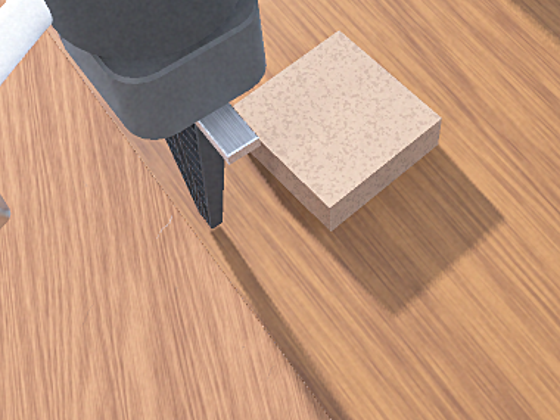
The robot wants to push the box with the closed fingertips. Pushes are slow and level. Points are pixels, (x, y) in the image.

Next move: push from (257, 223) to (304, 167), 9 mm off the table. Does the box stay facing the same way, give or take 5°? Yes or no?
Yes
